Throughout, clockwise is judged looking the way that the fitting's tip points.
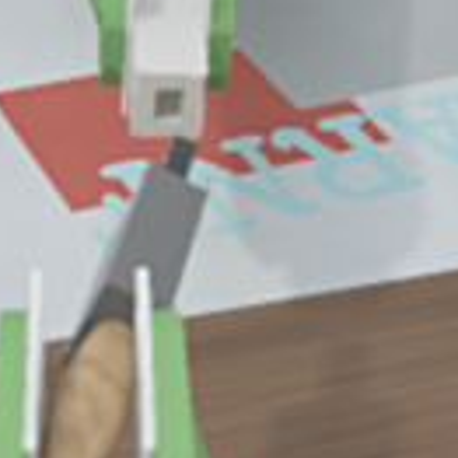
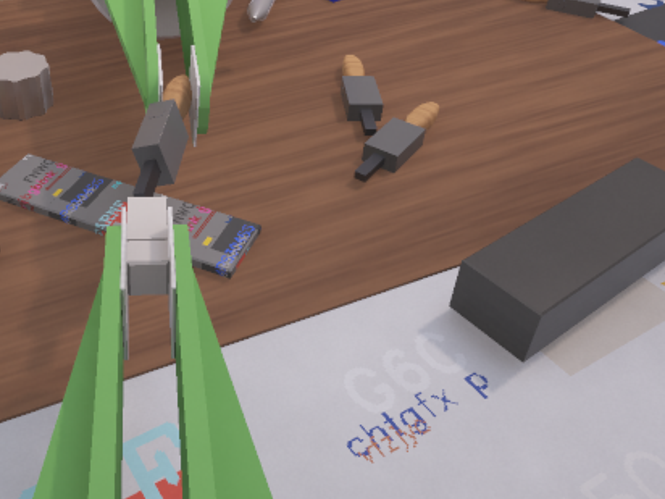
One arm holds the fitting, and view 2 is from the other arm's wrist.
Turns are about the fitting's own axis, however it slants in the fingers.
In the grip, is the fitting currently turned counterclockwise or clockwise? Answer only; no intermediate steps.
Clockwise
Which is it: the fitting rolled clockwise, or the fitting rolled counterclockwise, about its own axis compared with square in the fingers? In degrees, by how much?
Clockwise, 21.7 deg
